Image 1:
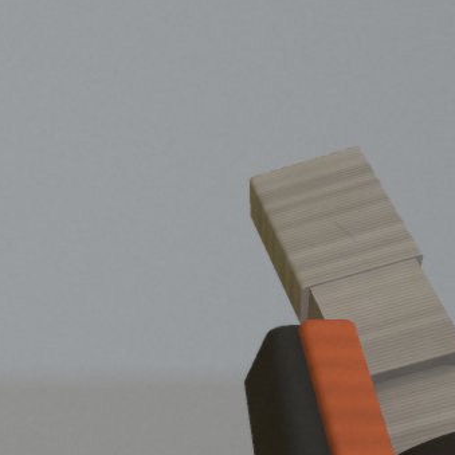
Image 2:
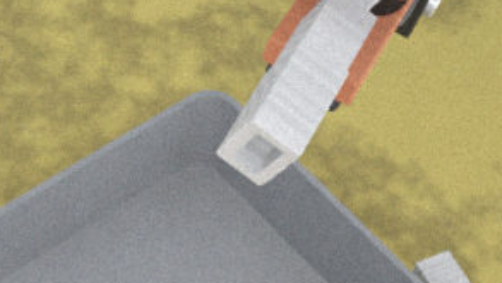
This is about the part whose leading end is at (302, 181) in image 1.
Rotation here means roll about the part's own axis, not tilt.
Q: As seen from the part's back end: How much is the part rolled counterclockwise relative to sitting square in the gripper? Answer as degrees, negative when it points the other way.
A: 15
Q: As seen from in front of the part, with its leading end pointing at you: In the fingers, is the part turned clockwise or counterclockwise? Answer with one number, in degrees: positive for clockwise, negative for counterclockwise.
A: 15
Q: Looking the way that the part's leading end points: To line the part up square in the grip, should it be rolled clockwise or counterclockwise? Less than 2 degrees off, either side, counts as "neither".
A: Clockwise
